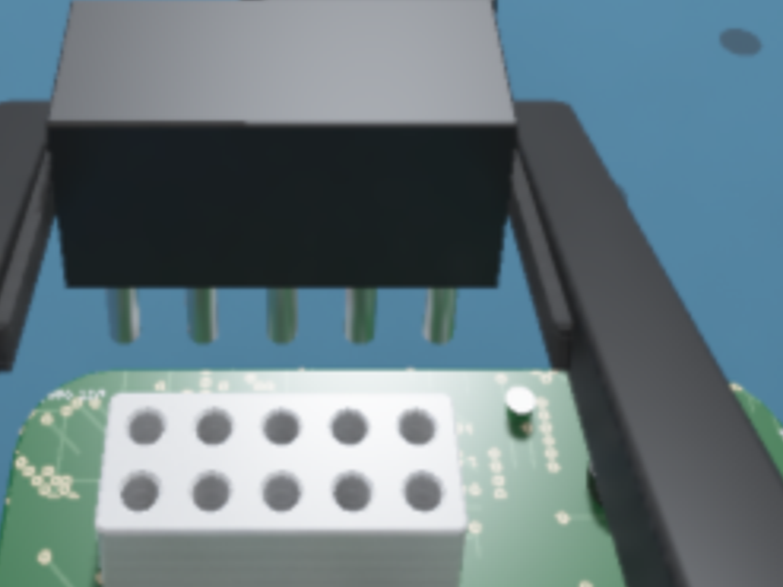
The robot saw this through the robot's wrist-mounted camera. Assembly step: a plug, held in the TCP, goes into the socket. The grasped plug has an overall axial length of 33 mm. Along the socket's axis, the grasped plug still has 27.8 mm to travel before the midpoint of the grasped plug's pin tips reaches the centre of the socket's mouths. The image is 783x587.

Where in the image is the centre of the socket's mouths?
[281, 458]
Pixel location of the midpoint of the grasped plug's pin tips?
[281, 298]
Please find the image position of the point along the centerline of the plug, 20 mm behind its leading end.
[281, 161]
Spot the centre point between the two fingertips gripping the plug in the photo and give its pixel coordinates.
[281, 115]
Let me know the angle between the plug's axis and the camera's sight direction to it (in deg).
38.6
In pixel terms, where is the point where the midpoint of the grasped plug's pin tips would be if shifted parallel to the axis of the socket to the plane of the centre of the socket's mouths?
[281, 459]
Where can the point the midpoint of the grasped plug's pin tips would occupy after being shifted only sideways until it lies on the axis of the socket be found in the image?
[281, 298]
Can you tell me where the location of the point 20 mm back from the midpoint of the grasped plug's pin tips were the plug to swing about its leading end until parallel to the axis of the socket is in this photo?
[281, 161]
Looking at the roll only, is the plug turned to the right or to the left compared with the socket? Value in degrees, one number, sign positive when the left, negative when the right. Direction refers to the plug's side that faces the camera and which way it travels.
0.0
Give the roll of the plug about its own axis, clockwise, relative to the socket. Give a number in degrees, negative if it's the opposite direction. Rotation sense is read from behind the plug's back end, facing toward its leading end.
0.0
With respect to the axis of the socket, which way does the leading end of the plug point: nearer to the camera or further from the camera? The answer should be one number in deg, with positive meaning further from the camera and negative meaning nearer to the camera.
0.0
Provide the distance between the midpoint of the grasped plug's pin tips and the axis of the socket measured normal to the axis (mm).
0.1
